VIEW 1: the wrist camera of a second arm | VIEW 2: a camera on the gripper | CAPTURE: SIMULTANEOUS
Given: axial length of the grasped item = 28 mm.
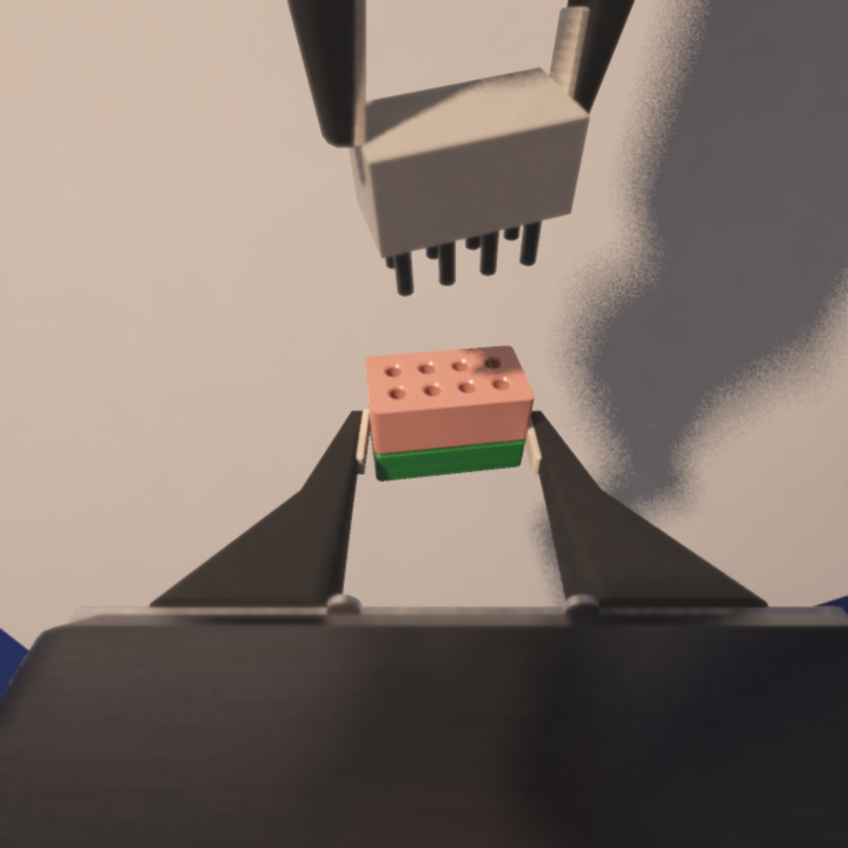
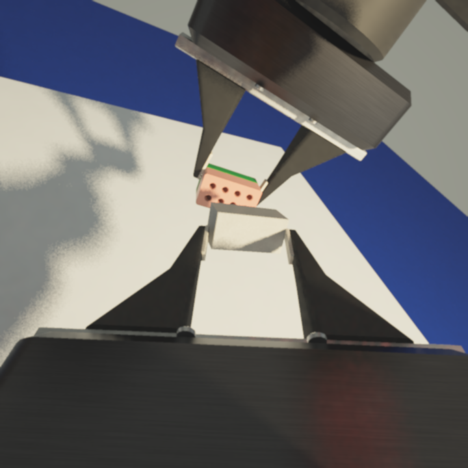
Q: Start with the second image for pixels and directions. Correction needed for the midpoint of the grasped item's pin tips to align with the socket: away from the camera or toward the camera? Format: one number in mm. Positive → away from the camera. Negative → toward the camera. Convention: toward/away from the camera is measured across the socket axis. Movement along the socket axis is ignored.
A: 3
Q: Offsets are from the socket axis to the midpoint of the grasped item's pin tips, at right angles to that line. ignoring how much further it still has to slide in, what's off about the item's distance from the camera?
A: it's too close
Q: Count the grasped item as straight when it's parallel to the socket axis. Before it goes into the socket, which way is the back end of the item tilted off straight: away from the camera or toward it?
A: The back end is tilted 7° toward the camera.
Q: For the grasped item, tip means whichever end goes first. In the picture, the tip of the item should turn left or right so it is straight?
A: right
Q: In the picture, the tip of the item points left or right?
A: left
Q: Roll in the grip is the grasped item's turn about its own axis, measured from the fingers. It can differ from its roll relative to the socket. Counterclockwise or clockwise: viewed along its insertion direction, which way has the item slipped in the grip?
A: It has slipped clockwise in the grip.
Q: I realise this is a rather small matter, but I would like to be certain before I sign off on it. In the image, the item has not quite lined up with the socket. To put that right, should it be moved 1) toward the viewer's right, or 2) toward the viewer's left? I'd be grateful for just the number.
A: 2
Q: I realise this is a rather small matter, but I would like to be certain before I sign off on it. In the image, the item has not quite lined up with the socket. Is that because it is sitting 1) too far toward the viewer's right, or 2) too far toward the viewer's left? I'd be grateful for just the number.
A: 1
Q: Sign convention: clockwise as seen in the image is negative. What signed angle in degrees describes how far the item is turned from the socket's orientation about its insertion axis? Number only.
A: 8
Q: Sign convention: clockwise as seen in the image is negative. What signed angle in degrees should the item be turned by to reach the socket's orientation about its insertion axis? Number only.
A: -8
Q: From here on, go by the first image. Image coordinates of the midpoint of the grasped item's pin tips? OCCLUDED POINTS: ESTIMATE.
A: (460, 262)
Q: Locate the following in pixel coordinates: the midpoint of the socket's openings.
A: (447, 377)
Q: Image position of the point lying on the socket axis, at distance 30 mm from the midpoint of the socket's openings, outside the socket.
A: (454, 256)
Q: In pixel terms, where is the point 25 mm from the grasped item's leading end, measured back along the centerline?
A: (462, 128)
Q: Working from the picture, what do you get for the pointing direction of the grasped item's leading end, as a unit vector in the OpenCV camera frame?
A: [0.04, 0.57, 0.82]
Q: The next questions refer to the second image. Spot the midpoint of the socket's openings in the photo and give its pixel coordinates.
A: (228, 197)
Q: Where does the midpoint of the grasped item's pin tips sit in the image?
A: (235, 215)
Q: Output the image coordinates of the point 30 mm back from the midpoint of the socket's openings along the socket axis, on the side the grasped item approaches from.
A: (233, 220)
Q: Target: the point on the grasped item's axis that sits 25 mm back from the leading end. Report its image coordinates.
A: (249, 232)
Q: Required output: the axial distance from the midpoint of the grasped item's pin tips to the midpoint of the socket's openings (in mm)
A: 31 mm
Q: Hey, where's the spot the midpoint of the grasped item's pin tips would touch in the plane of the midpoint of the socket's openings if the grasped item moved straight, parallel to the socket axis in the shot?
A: (230, 192)
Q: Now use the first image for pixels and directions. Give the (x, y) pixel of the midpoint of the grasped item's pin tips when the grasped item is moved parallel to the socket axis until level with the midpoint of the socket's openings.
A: (452, 387)
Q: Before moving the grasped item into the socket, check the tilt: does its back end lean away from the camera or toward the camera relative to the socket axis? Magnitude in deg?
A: toward, 12°
